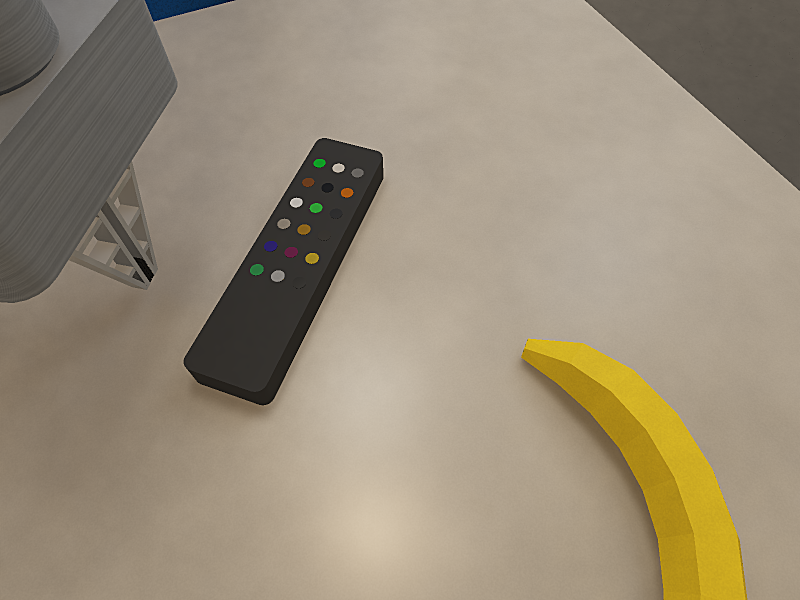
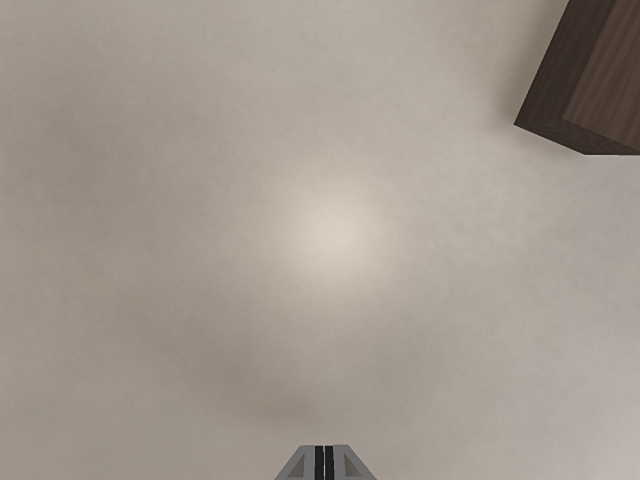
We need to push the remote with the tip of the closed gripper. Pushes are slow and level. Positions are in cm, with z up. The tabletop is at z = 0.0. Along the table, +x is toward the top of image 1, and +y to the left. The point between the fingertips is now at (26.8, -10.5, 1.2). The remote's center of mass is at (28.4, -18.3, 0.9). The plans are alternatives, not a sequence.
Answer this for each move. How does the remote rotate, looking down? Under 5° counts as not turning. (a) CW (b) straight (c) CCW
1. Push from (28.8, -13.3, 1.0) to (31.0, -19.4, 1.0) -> a
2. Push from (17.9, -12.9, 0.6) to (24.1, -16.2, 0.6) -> b
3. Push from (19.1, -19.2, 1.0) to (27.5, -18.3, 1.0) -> a
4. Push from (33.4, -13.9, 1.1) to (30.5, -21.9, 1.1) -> a
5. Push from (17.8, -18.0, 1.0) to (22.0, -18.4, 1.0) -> b
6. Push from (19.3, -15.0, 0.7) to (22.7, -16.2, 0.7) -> b
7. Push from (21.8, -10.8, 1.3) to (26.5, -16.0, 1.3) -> c
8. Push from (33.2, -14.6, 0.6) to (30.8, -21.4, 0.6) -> a
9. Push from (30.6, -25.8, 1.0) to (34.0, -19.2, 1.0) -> c
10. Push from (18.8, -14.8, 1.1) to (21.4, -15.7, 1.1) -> b
